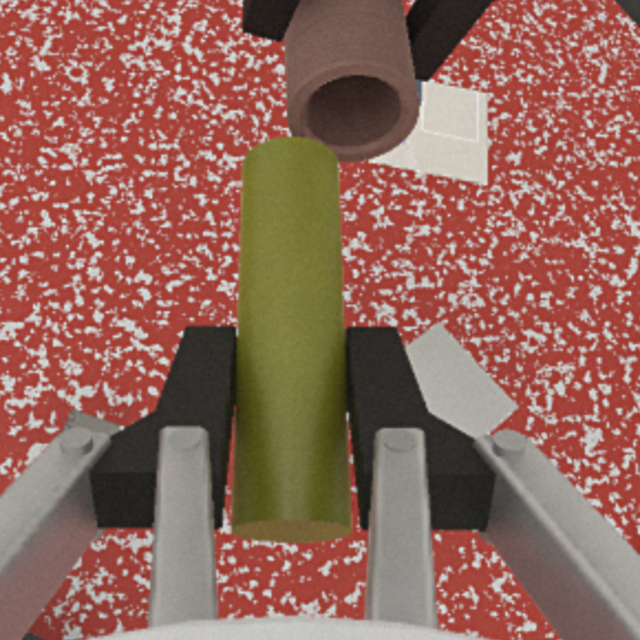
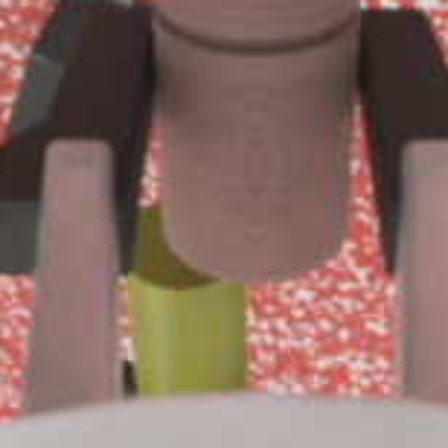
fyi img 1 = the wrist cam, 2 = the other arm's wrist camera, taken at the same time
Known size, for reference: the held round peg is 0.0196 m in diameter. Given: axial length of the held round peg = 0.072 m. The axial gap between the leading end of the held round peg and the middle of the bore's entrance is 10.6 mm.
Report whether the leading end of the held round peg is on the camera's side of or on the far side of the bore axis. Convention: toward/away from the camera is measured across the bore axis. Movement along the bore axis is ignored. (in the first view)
Far side
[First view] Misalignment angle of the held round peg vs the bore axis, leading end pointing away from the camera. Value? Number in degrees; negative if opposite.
-6
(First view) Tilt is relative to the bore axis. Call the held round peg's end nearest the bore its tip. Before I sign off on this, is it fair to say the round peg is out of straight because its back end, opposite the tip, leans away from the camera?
Yes
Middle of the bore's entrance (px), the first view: (353, 116)
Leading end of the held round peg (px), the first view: (290, 167)
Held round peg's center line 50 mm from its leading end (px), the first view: (291, 402)
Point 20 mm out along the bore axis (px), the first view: (360, 190)
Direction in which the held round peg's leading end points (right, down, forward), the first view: [0.01, -0.90, 0.44]
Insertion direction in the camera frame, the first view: [-0.02, -0.84, 0.54]
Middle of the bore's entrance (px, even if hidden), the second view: (256, 217)
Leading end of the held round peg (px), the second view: (183, 240)
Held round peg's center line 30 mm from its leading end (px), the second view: (191, 363)
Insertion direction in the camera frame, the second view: [0.00, -0.90, -0.44]
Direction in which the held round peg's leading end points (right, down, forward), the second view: [-0.01, -0.84, -0.54]
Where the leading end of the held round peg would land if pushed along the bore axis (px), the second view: (181, 185)
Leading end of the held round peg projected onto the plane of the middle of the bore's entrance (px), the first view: (288, 129)
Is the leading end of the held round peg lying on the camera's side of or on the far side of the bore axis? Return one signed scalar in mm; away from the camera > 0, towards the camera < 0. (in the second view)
7.9
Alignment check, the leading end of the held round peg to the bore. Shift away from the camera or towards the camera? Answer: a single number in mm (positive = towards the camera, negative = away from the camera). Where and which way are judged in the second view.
7.9
